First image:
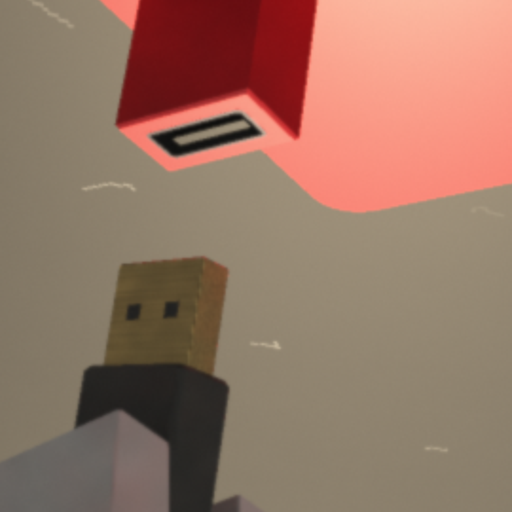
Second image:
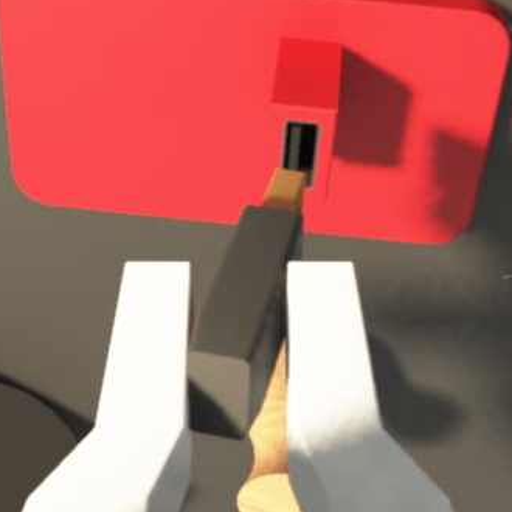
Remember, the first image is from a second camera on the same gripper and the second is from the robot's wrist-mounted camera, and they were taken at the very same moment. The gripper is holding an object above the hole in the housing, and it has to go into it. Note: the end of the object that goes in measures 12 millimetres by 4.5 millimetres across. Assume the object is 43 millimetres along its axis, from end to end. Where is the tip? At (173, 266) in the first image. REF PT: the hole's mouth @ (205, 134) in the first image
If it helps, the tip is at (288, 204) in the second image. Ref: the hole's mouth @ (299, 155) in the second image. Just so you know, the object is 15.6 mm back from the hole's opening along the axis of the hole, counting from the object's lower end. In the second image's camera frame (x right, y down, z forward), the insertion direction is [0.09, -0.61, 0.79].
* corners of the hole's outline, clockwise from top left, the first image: (148, 135), (240, 111), (264, 134), (173, 156)
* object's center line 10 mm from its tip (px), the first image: (159, 355)
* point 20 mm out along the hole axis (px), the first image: (179, 297)
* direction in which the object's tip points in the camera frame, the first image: [0.15, -0.97, 0.21]
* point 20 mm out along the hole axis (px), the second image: (291, 235)
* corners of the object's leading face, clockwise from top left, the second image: (276, 167), (306, 171), (301, 240), (271, 236)
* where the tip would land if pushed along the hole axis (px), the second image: (295, 143)
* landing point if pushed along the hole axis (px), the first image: (194, 142)

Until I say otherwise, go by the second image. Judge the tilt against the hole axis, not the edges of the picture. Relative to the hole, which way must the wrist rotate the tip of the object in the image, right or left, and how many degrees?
Left, 8 degrees

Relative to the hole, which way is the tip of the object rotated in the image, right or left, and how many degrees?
Right, 8 degrees

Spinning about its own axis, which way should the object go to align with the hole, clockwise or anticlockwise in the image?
It should go clockwise.

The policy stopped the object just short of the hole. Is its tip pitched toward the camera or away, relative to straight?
Its tip is pitched away from the camera.

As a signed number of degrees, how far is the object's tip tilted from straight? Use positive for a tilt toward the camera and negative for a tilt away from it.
-6°

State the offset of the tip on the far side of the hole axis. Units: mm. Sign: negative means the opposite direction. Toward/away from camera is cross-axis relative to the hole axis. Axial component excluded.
-2

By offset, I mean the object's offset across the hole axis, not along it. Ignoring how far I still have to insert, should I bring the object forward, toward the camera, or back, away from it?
I should bring it back.
